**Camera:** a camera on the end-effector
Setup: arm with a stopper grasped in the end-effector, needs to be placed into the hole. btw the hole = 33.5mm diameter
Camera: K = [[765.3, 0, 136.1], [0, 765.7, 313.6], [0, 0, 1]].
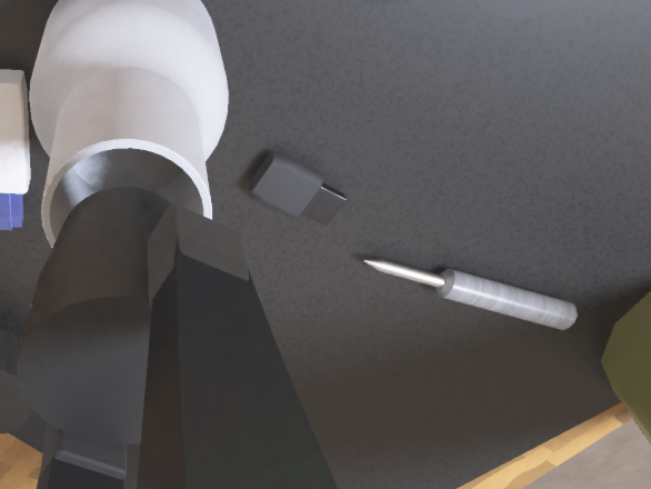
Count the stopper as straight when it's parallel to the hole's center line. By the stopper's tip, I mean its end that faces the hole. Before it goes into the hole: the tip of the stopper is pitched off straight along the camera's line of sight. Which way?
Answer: Toward the lens
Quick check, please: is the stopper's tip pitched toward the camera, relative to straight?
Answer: Yes
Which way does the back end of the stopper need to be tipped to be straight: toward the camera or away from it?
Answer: The back end needs to be tipped toward the camera.
